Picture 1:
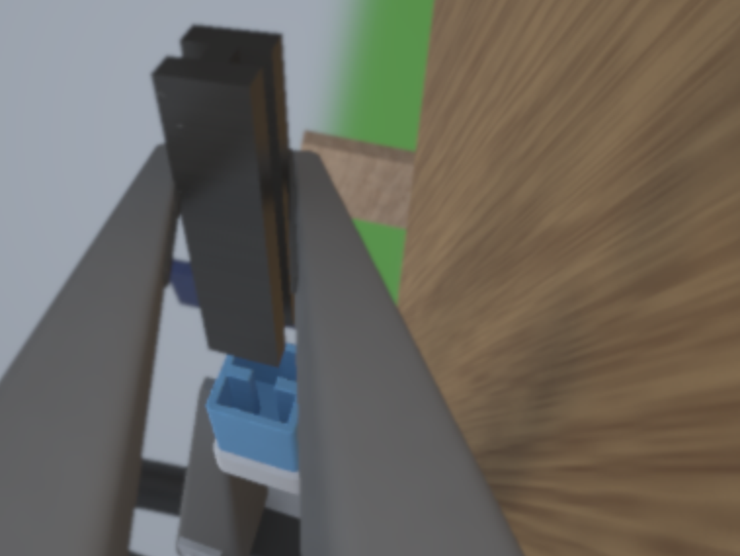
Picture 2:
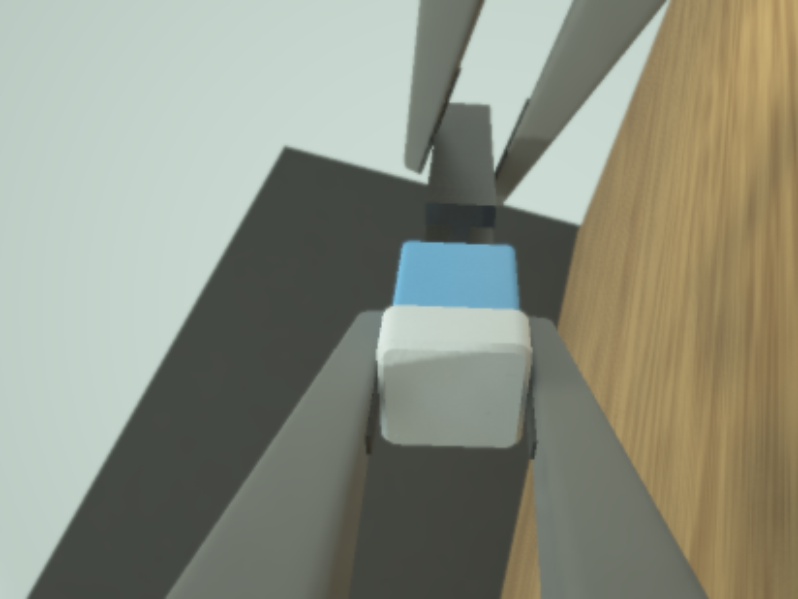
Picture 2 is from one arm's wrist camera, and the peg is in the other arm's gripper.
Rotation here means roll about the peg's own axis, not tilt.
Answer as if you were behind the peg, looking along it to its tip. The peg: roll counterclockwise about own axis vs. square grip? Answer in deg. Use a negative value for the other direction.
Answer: -19
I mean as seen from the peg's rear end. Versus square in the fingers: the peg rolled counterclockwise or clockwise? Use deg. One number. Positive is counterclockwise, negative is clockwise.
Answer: -19
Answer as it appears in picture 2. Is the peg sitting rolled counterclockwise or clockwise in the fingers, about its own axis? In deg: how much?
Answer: counterclockwise, 19 deg
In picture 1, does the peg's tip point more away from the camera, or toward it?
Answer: away
